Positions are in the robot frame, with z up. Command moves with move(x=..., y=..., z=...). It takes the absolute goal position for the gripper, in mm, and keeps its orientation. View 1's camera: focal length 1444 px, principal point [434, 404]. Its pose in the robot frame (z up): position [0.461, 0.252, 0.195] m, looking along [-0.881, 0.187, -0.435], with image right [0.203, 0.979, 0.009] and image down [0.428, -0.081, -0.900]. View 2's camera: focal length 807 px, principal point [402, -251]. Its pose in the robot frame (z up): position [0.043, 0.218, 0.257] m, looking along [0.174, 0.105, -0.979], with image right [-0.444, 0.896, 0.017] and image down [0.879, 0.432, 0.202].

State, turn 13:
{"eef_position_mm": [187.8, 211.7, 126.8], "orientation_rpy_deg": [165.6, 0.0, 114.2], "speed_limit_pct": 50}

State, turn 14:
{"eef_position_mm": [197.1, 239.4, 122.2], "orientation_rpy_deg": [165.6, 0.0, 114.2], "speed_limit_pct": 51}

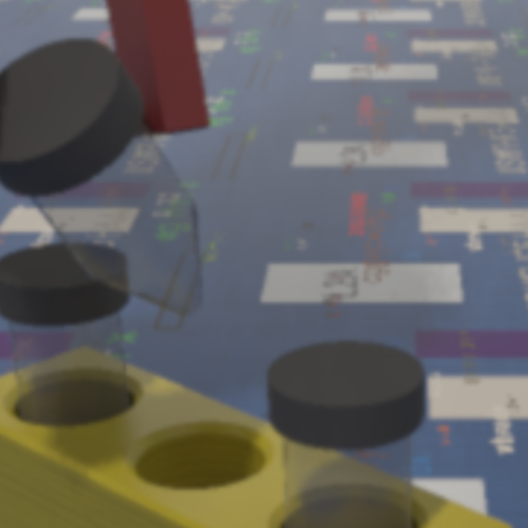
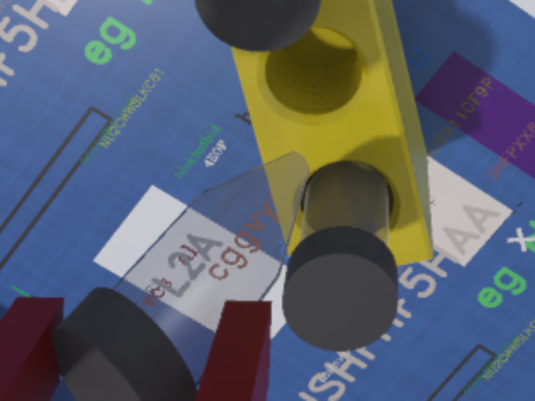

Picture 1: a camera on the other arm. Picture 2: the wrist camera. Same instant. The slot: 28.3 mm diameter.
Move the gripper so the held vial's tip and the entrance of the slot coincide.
move(x=197.1, y=239.5, z=86.8)
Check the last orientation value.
[165.6, 0.0, 114.2]
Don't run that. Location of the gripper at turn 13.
[187.8, 211.7, 126.8]
